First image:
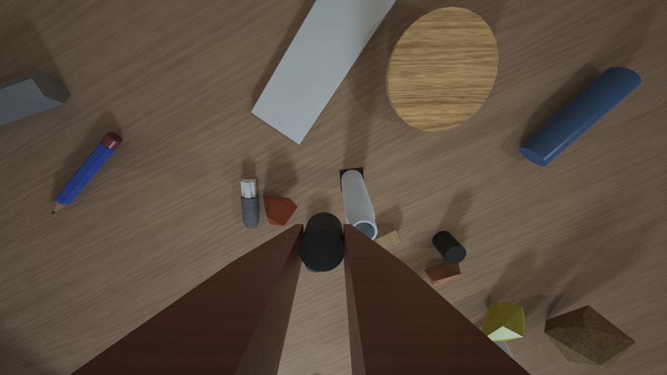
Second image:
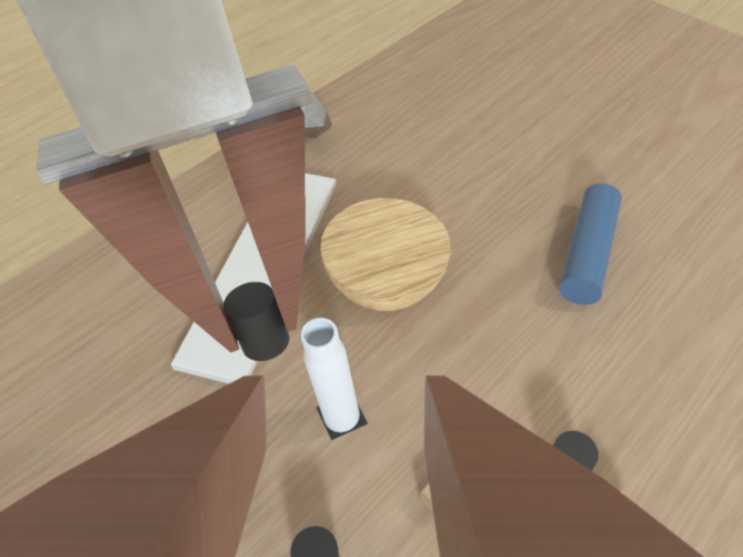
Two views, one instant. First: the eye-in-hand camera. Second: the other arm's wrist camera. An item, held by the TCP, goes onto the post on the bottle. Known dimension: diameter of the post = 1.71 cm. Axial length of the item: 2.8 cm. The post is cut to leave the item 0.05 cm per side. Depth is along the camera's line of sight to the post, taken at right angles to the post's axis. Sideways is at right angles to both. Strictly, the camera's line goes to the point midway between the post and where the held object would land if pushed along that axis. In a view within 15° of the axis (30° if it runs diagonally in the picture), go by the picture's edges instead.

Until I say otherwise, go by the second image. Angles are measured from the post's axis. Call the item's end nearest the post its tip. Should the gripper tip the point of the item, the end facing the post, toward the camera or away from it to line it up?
Away from it
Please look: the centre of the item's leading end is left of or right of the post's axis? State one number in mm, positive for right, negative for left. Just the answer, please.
-23.9
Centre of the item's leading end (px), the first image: (324, 229)
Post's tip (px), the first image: (363, 232)
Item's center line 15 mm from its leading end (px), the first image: (323, 240)
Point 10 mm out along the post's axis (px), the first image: (365, 241)
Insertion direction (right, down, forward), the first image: [-0.01, -0.38, 0.92]
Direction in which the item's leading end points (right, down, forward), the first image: [0.00, -0.19, 0.98]
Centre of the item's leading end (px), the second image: (265, 342)
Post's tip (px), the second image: (318, 333)
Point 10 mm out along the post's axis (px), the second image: (315, 321)
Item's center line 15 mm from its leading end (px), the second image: (257, 320)
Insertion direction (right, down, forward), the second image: [0.08, 0.58, 0.81]
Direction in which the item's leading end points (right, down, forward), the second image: [0.15, 0.72, 0.68]
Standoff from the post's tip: 2.2 mm
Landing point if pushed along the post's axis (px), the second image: (266, 345)
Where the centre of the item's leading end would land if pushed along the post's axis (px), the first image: (324, 227)
